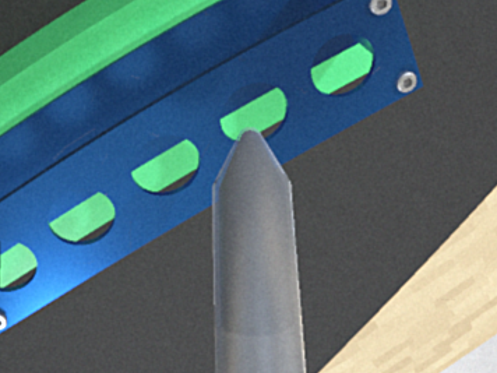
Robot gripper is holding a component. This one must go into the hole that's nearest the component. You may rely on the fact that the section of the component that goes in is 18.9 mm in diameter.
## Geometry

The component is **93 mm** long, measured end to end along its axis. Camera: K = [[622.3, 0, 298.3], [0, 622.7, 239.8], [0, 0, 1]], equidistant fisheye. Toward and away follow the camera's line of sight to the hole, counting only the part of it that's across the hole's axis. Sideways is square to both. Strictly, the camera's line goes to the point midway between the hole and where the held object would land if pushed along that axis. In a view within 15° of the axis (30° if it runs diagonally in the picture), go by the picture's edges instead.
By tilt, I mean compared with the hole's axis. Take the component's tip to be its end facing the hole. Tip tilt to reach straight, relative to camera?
14° away from the camera.

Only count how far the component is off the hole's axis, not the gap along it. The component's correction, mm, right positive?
3.8 mm

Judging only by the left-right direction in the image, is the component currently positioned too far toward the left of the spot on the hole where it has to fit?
Yes

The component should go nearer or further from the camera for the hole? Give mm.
Further, 8.2 mm.

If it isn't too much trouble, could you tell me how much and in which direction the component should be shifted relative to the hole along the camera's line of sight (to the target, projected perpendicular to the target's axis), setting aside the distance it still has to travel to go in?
8.2 mm away from the camera

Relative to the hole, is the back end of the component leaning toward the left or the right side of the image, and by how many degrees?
Toward the left side, 23 degrees

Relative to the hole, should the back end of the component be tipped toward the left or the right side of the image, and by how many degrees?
Toward the right side, 23 degrees
